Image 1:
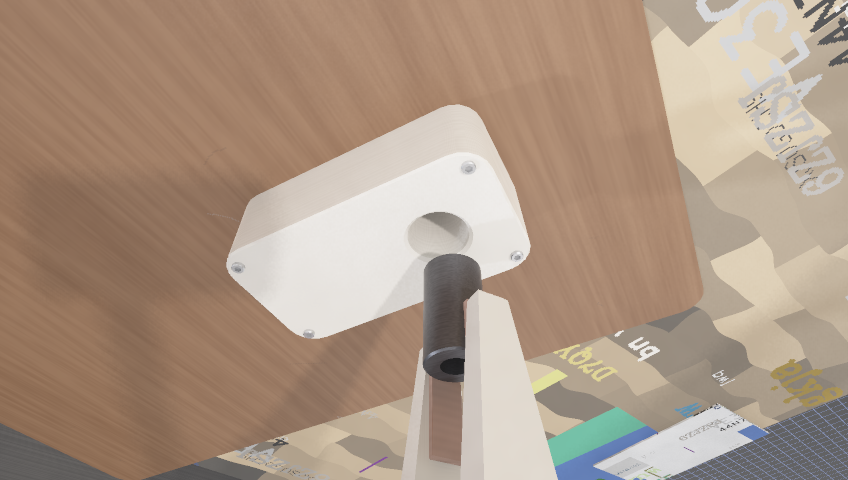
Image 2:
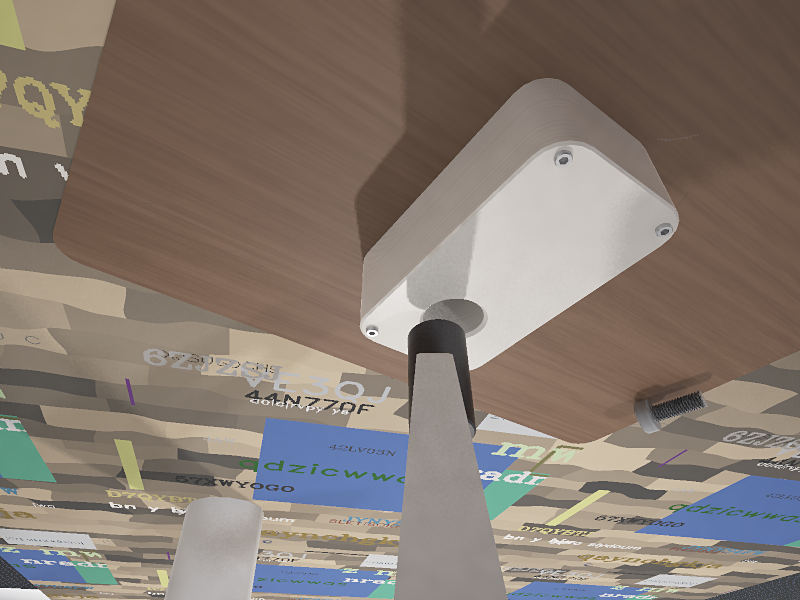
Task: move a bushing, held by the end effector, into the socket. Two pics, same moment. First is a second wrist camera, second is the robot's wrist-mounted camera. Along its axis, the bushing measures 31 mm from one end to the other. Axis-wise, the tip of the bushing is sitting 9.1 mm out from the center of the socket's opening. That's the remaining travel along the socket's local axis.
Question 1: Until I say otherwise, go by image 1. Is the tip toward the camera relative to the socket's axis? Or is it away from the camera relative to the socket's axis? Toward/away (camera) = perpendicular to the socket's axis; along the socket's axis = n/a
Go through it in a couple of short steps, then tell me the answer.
Image 1: tip at [452, 272], socket at [438, 238]
Image 2: tip at [436, 338], socket at [453, 320]
Let g be the gap along the axis, d the offset away from image 1's camera, and s the offset to the right in image 1
s ≈ 3.2 mm
In image 1 it looks 10.4 mm out along the axis: 0.66 g + 0.75 d - 0.01 s = 10.4
In image 2 it looks 4.8 mm out along the axis: 0.8 g - 0.55 d + 0.26 s = 4.8
Solving: g = 9.0 mm, d = 5.9 mm
Answer: away

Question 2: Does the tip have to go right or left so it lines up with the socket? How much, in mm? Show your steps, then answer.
Tip at [452, 272], socket at [438, 238]
Gap along the axis ≈ 9.1 mm
Pushed straight in, it lands at [450, 251]
Its miss has a component of 10.4 px right
Scale that way ≈ 3.3 px/mm
Offset = 10.4 / 3.3 = 3.2 mm
Answer: left, 3.2 mm
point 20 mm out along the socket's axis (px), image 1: [442, 287]
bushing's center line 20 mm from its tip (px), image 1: [454, 330]
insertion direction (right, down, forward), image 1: [-0.04, -0.66, 0.75]
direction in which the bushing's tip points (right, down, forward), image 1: [0.00, -0.71, 0.70]
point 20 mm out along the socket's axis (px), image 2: [458, 376]
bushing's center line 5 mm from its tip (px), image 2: [437, 352]
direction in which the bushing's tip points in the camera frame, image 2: [0.00, -0.71, 0.70]
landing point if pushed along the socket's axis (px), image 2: [435, 314]
